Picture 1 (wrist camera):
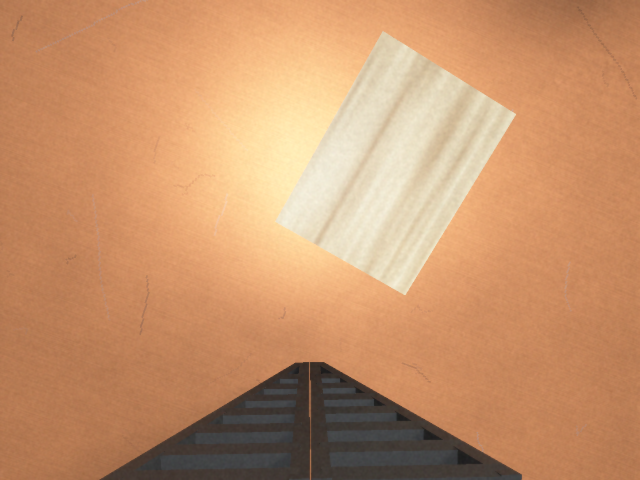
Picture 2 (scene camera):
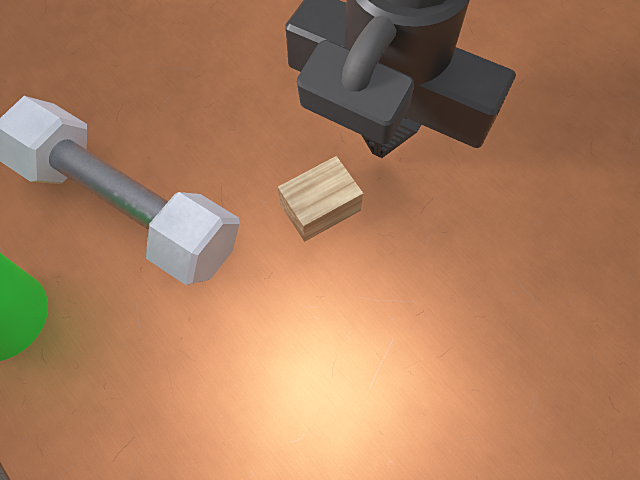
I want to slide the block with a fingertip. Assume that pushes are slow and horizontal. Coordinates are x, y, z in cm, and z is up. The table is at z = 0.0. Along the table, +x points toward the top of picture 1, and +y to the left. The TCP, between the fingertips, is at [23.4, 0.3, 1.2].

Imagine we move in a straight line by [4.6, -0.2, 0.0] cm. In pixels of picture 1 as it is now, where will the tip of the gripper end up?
[316, 216]

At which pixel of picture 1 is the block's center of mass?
[384, 169]

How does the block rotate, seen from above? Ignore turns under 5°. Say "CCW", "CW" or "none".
CW

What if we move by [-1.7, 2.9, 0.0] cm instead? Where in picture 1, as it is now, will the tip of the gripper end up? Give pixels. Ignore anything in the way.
[207, 438]

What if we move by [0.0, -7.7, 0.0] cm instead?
[581, 378]

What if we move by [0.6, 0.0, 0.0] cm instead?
[309, 360]

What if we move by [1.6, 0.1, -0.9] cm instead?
[305, 314]
